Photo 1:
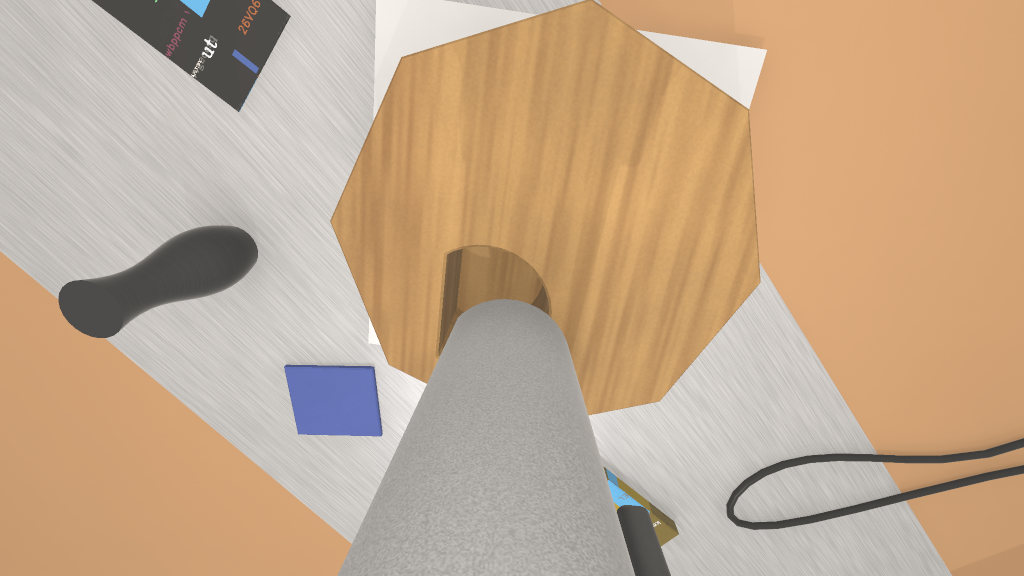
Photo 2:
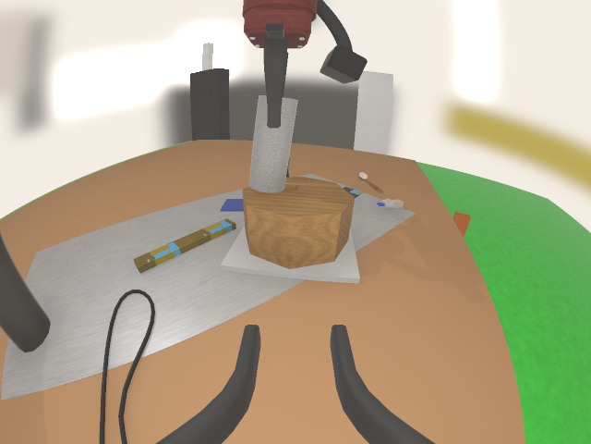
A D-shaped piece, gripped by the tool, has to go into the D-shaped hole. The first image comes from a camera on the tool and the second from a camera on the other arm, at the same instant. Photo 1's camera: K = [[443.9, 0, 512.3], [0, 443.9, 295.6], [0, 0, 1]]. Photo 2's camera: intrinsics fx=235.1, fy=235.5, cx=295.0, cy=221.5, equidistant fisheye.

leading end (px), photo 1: [504, 362]
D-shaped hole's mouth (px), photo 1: [481, 313]
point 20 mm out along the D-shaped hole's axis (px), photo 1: [473, 345]
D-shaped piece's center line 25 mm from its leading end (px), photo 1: [501, 402]
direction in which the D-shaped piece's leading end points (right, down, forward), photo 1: [0.02, -0.25, 0.97]
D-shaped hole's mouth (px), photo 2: [280, 186]
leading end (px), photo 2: [266, 186]
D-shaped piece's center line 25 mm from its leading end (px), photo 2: [269, 164]
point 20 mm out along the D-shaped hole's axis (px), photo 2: [280, 169]
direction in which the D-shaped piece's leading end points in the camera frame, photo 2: [-0.15, 0.87, 0.47]
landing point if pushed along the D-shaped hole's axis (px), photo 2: [266, 188]
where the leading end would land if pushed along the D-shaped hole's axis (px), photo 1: [505, 358]
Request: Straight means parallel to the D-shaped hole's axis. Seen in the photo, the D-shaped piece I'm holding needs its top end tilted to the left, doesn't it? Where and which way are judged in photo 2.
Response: Yes
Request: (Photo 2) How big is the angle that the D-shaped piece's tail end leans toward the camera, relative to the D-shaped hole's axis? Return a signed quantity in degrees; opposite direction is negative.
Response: 1
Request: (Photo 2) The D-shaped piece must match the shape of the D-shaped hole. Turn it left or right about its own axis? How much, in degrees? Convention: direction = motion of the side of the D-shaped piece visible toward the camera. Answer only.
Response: left, 17°
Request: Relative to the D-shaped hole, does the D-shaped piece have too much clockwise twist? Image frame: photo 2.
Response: No.
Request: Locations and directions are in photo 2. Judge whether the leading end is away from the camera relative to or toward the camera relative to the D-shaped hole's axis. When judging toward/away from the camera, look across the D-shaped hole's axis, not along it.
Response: toward
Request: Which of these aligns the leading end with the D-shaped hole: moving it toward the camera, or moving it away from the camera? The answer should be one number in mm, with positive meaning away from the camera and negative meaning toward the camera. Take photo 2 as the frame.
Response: 6
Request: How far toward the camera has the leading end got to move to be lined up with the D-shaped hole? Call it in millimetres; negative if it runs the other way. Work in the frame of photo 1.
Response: 13
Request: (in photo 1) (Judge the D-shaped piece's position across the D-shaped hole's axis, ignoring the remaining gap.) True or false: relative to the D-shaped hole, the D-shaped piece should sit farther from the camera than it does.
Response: False
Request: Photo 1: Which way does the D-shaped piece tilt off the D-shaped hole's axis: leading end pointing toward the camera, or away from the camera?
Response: away
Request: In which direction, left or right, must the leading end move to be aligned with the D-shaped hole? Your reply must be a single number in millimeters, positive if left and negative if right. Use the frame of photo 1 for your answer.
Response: 9
